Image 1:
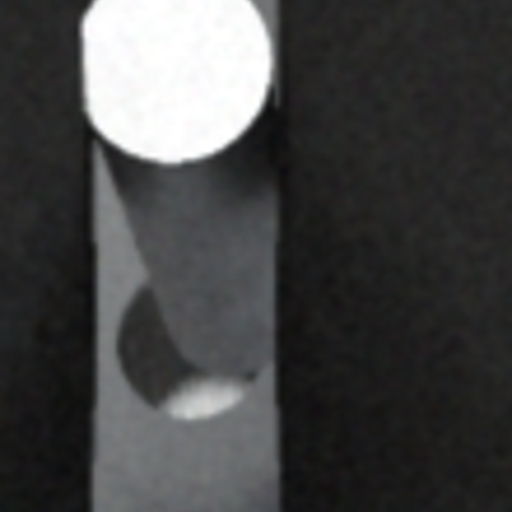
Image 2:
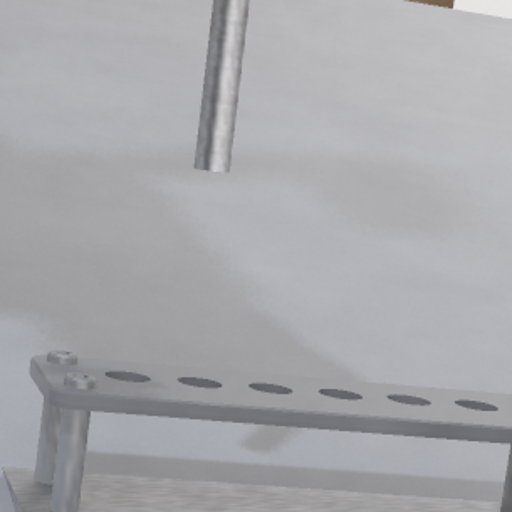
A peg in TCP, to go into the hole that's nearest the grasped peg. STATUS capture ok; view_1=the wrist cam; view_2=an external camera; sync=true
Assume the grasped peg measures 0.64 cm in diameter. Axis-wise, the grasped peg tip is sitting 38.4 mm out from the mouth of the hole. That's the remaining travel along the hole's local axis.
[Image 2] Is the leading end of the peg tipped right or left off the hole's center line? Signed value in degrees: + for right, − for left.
1

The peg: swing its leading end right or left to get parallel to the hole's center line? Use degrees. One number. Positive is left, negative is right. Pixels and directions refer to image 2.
1

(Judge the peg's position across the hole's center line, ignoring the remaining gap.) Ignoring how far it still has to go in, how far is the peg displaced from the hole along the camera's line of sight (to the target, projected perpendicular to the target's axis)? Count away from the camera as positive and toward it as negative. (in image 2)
-2.6 mm

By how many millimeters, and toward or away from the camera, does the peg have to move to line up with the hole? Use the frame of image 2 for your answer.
2.6 mm away from the camera.

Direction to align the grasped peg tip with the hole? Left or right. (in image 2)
right

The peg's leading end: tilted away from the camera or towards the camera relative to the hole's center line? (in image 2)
towards

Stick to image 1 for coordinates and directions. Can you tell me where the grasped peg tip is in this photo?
(232, 306)

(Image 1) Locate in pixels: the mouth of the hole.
(190, 341)

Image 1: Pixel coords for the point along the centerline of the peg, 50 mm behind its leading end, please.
(184, 111)

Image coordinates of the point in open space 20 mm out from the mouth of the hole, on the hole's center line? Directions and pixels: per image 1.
(191, 288)

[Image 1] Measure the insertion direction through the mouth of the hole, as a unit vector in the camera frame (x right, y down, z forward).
[0.00, 0.37, 0.93]

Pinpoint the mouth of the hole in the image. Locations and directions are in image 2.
(199, 382)

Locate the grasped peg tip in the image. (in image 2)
(211, 170)

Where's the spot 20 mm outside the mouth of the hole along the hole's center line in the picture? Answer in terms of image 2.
(214, 273)

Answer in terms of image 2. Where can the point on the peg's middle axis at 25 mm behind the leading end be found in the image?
(228, 26)

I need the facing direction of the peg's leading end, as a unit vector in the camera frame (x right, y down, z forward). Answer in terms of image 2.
[-0.11, 0.98, 0.13]

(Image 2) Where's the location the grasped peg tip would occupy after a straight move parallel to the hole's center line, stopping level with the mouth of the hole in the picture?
(183, 383)

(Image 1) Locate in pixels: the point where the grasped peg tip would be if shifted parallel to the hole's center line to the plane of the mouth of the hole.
(224, 404)
